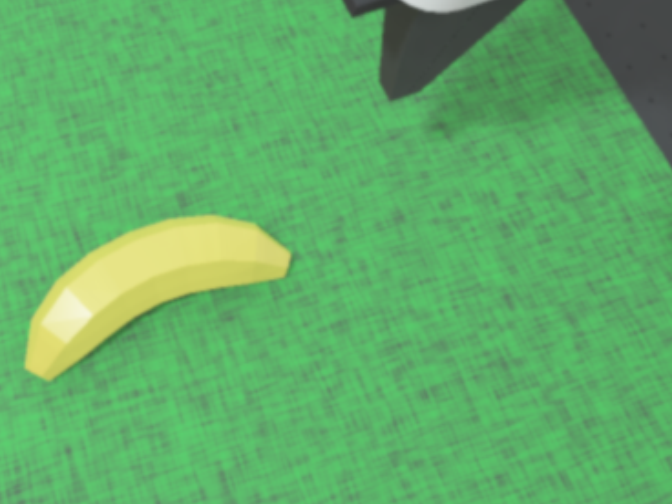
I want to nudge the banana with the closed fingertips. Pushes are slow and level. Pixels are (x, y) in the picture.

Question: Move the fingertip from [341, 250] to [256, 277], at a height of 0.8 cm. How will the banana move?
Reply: It slides along with almost no turn.
